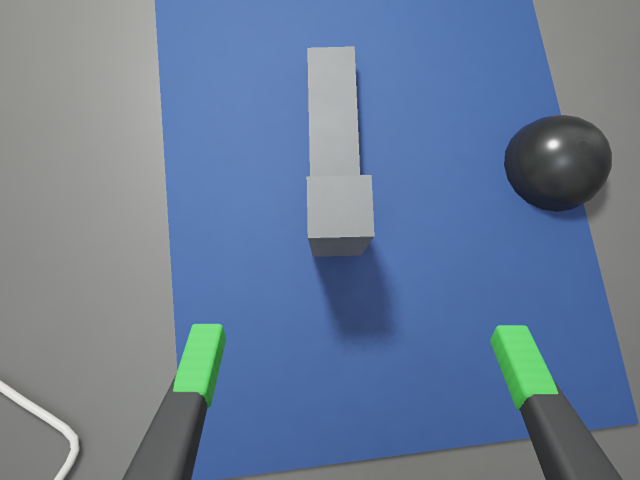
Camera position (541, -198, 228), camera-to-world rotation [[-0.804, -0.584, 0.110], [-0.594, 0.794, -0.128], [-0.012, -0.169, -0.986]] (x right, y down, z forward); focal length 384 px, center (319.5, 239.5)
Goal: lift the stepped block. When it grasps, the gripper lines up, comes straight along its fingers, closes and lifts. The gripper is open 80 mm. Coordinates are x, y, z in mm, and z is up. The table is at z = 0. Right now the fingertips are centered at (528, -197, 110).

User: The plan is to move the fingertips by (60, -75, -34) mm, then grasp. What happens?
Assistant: The fingers miss it, and close on air.

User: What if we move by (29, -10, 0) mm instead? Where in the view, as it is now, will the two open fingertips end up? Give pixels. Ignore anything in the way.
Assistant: (174, 249) and (431, 250)

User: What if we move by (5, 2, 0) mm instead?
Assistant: (206, 327) and (472, 329)

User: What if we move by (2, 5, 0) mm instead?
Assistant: (211, 341) and (479, 342)

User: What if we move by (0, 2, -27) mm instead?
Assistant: (240, 331) and (458, 332)

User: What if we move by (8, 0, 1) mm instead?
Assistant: (204, 316) and (471, 317)

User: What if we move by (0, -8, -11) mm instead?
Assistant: (248, 310) and (491, 311)

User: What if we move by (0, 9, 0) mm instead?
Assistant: (205, 357) and (475, 359)
